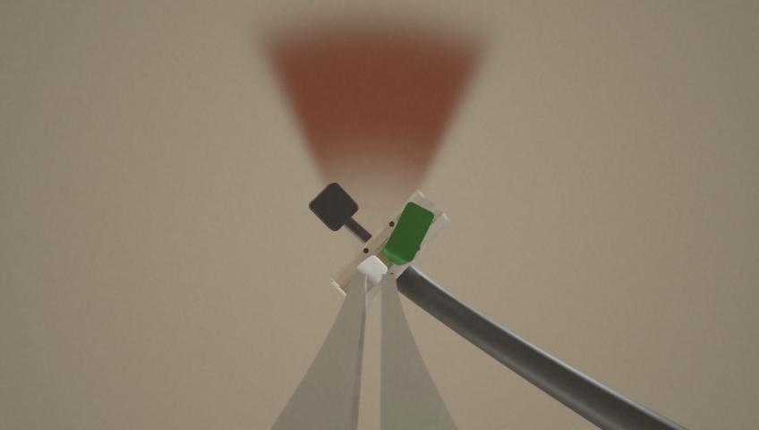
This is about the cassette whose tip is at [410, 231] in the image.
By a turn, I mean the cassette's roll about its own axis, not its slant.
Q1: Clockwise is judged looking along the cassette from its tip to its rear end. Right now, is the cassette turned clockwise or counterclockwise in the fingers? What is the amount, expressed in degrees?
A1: 17° counterclockwise

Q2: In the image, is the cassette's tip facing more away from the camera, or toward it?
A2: toward
